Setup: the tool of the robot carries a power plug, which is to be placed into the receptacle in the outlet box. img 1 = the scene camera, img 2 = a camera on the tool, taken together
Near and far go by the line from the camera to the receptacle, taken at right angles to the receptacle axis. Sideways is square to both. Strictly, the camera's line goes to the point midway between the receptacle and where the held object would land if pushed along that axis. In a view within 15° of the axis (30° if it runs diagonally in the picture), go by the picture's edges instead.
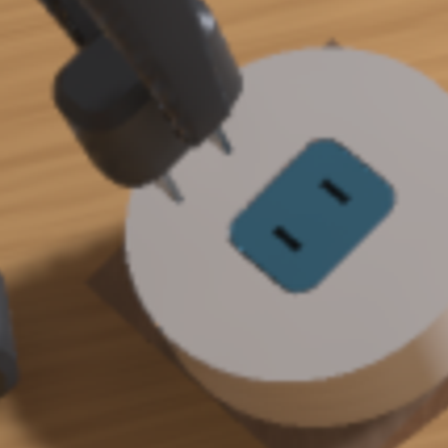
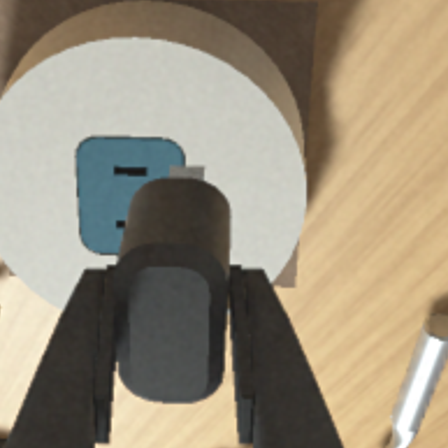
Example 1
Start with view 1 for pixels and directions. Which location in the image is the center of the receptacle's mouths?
[310, 215]
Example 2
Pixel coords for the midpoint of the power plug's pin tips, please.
[195, 169]
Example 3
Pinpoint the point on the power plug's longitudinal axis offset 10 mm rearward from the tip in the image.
[180, 143]
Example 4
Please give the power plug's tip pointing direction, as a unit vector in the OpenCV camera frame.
[0.29, 0.39, 0.87]
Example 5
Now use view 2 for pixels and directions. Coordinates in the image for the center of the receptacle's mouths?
[131, 198]
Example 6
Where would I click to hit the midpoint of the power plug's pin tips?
[187, 199]
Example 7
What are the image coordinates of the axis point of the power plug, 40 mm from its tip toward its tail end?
[171, 322]
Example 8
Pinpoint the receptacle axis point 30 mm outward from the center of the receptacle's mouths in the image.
[113, 275]
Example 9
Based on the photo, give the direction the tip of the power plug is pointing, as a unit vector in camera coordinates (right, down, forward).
[0.07, -0.56, 0.83]
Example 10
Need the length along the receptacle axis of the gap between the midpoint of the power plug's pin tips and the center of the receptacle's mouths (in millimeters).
20.0 mm
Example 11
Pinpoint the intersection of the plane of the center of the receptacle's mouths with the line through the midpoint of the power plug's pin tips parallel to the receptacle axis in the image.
[193, 152]
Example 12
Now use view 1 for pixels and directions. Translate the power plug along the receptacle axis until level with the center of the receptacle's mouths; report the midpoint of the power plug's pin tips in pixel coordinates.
[222, 217]
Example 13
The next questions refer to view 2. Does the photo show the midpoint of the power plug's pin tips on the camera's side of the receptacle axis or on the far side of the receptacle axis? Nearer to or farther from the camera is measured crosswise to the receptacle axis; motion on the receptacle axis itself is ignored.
Camera's side
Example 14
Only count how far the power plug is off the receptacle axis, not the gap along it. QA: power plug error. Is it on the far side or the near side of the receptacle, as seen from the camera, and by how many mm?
Near side, 13.2 mm
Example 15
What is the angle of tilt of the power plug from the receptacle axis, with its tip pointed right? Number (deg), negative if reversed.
0.0
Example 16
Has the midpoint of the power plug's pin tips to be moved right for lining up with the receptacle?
No
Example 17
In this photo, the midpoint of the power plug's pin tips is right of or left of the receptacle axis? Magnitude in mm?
Right, 10.9 mm
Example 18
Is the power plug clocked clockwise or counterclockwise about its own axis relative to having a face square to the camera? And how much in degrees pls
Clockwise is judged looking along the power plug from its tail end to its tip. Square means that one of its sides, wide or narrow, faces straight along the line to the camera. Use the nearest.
Counterclockwise, 6.3°
